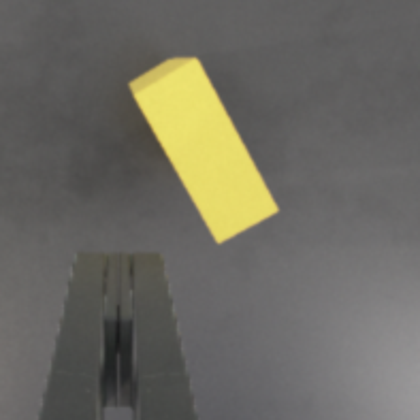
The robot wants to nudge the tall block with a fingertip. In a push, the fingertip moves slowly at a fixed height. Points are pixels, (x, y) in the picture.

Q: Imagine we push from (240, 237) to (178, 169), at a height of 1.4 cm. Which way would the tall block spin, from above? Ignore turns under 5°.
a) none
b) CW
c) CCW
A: b
